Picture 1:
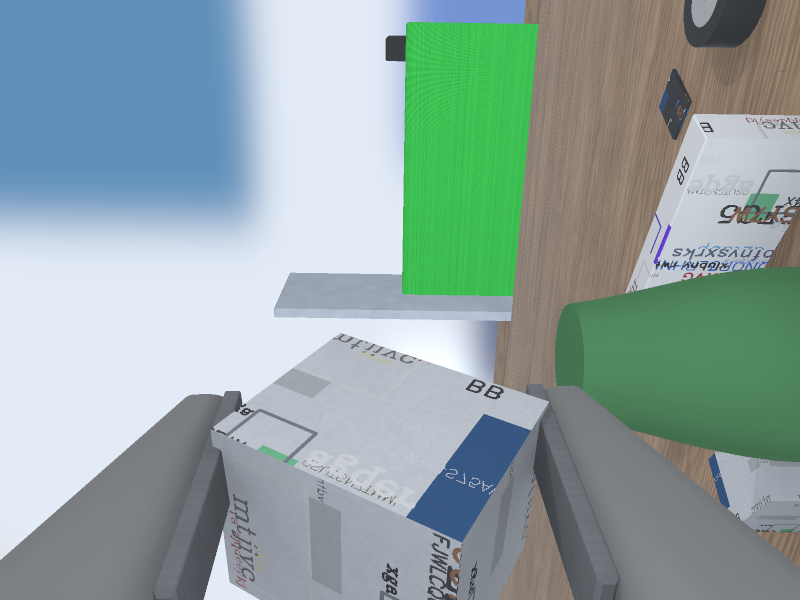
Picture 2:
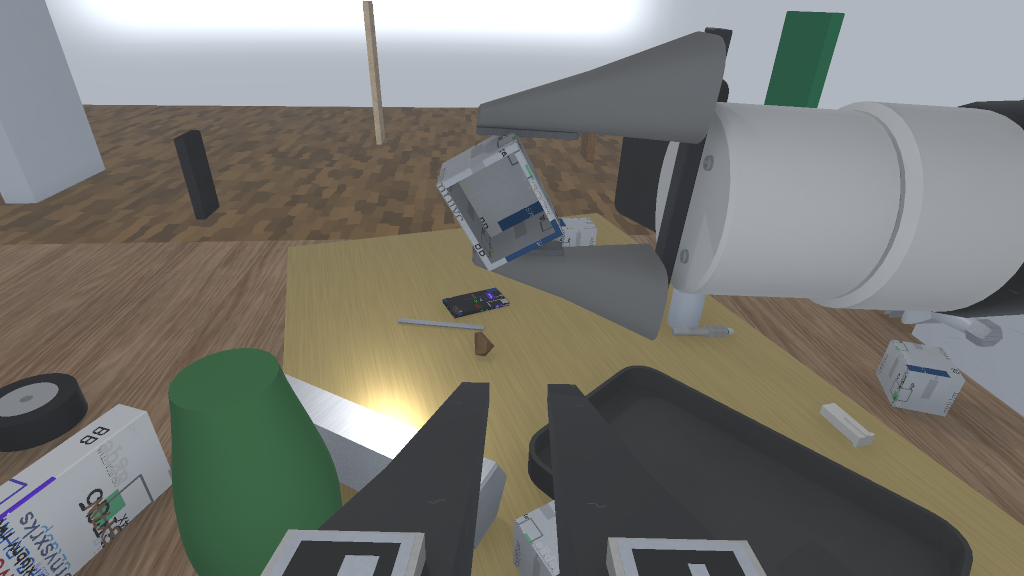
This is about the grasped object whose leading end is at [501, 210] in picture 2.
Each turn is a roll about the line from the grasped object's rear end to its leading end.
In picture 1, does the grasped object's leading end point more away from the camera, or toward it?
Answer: away
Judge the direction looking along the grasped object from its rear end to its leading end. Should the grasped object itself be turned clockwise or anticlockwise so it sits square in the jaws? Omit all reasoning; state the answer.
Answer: anticlockwise
